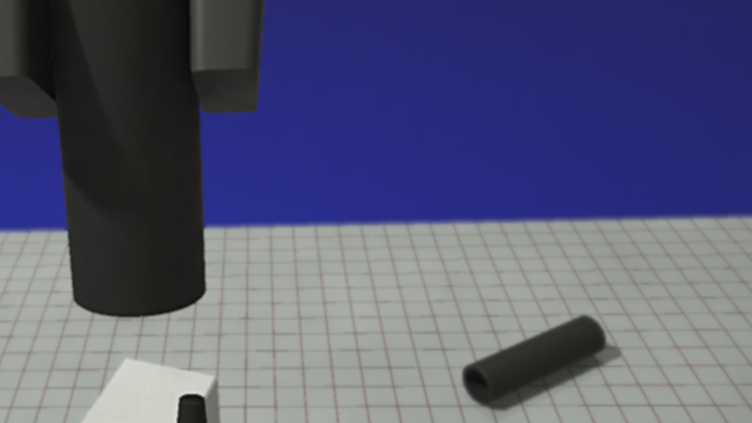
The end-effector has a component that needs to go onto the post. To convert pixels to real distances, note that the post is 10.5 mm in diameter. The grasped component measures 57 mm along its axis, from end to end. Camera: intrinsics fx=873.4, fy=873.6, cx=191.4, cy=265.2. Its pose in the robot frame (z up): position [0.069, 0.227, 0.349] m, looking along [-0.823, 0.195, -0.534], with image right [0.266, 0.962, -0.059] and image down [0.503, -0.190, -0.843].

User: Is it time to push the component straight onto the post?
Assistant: No. Tilt the component's rear end 2° to the right, pivoting on its leading end. Move the component 6.0 mm to the right and 1.9 mm toward the viewer. Then guide it straight on.
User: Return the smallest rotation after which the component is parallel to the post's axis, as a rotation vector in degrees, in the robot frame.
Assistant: [-2, 0, 0]
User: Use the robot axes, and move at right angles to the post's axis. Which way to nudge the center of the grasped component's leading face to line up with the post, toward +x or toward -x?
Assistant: +x
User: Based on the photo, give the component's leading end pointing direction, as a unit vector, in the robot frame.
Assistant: [0.23, -0.08, -0.97]
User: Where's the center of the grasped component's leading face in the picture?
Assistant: (139, 294)
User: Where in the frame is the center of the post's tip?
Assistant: (191, 399)
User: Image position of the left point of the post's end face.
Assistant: (178, 399)
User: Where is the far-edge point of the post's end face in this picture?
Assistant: (191, 393)
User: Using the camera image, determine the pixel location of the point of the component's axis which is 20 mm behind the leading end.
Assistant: (129, 123)
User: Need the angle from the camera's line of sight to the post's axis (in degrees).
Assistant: 64
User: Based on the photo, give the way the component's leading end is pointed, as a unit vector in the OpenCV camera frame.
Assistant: [0.04, 0.95, 0.31]
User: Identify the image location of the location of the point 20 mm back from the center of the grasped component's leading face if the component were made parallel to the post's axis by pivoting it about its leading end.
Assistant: (136, 122)
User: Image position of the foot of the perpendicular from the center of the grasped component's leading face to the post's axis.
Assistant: (191, 299)
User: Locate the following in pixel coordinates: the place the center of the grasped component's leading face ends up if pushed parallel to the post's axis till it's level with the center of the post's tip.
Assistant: (141, 392)
